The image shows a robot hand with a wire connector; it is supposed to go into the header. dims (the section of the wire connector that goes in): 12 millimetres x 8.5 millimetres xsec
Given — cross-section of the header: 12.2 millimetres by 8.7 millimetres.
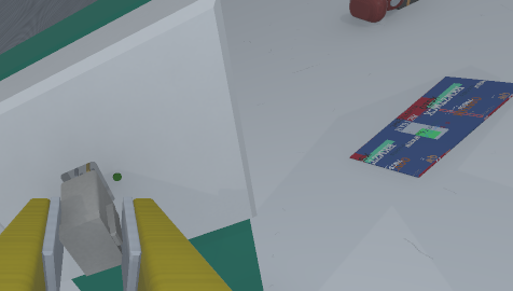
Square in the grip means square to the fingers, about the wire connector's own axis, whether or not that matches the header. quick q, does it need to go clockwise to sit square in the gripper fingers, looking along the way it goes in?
yes
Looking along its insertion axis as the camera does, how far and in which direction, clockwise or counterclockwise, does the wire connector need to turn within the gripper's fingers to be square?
It needs to turn 25° clockwise in the fingers.
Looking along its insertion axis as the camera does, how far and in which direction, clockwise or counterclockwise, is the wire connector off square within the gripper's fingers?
It's 25° counterclockwise off square in the fingers.
